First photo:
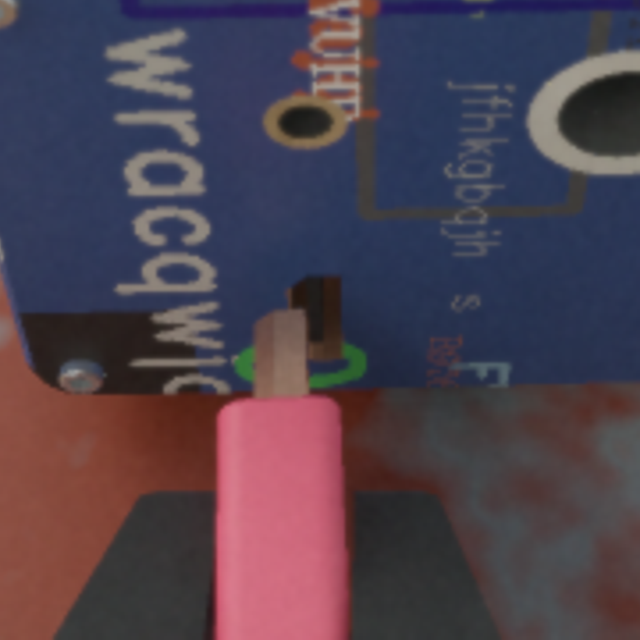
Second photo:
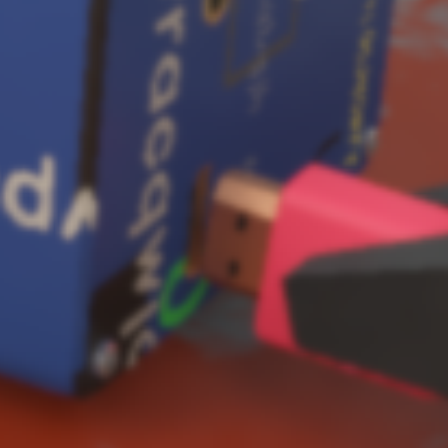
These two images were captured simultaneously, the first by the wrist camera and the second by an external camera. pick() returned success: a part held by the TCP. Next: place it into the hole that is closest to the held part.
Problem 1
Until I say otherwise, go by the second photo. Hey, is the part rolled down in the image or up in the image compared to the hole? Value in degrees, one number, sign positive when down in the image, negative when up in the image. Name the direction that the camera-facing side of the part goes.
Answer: 0
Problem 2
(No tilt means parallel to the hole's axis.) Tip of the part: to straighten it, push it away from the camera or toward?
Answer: Away
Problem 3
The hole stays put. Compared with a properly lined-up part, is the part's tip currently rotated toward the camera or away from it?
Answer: The tip is rotated 4° toward the camera.
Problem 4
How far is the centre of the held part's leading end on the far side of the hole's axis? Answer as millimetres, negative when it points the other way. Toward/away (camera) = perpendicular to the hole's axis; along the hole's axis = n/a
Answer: -3.4
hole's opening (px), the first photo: (315, 319)
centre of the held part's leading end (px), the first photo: (281, 345)
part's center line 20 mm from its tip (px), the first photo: (285, 584)
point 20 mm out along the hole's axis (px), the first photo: (313, 541)
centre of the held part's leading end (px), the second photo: (213, 227)
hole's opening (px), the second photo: (196, 224)
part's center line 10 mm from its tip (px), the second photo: (289, 253)
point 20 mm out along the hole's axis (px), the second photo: (347, 268)
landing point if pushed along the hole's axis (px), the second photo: (186, 219)
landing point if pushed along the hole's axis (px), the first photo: (282, 309)
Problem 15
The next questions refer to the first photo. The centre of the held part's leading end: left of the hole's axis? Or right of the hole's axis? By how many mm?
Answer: left, 3.0 mm
